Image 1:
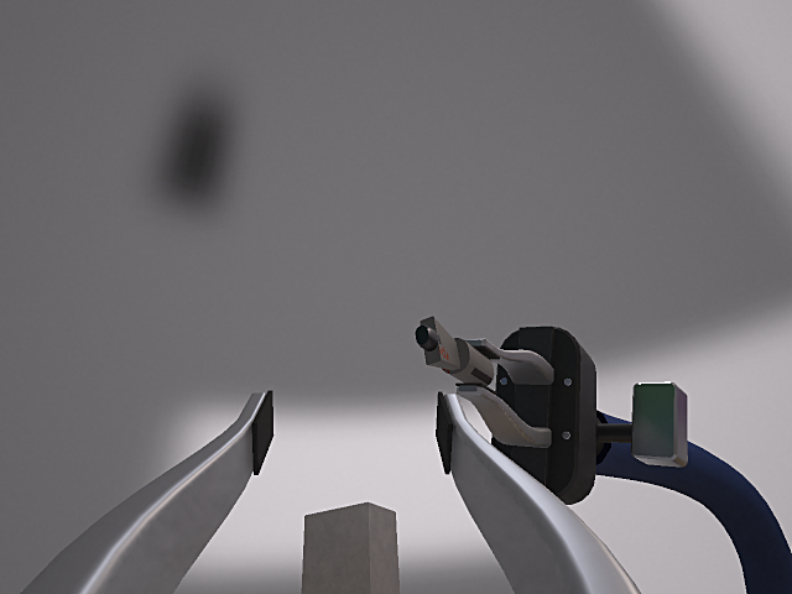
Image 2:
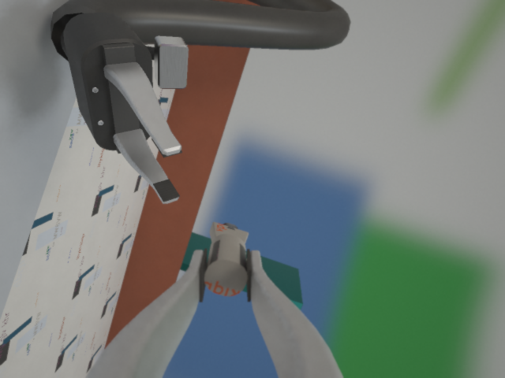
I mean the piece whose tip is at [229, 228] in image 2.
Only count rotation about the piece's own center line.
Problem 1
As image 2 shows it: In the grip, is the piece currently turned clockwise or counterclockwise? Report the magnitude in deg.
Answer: clockwise, 17 degrees
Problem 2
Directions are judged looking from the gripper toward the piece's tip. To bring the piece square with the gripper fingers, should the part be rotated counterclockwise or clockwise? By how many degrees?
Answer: counterclockwise, 17 degrees
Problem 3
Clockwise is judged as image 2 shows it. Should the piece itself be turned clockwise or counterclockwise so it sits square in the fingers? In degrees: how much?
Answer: counterclockwise, 17 degrees
